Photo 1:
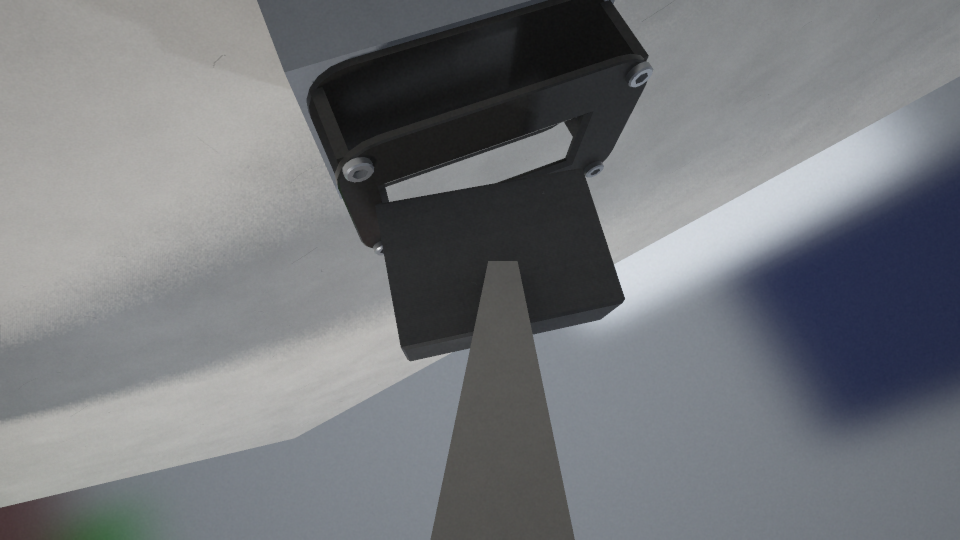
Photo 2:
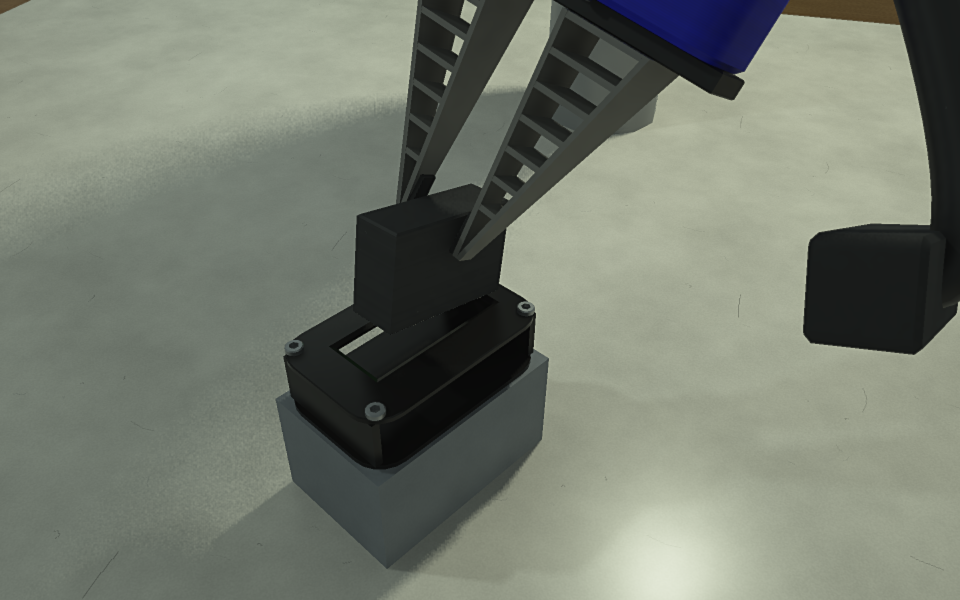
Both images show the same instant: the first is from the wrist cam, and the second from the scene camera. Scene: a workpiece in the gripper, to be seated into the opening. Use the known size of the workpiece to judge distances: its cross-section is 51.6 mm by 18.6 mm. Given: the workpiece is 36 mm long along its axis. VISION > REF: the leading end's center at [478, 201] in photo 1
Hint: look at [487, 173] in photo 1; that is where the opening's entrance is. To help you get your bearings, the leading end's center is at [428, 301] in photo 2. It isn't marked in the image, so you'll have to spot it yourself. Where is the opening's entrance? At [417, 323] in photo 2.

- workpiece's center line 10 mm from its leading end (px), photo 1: [487, 236]
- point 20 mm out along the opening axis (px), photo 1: [519, 237]
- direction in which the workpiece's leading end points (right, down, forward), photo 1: [-0.22, -0.93, 0.29]
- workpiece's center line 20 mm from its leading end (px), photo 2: [433, 249]
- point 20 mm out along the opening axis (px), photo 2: [414, 277]
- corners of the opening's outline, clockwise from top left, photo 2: [336, 346], [451, 277], [492, 302], [377, 376]
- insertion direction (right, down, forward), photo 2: [-0.01, 0.78, 0.62]
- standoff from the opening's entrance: 6.9 mm
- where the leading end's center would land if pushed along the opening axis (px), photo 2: [429, 316]
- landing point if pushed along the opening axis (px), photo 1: [468, 180]

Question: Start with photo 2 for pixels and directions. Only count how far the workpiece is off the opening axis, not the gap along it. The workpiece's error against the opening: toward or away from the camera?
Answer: Away

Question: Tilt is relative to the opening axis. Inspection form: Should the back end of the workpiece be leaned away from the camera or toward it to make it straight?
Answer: The back end should be leaned 9° toward the camera.

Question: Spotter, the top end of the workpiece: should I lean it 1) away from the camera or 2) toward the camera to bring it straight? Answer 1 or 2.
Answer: 2

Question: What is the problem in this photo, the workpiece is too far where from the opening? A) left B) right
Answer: B

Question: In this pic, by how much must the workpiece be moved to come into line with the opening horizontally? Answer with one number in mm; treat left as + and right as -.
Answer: +4.3 mm

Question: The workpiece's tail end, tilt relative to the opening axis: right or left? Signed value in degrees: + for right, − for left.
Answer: +6

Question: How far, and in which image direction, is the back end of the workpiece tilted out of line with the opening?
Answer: 6° to the right

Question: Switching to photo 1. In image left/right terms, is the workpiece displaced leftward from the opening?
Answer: Yes
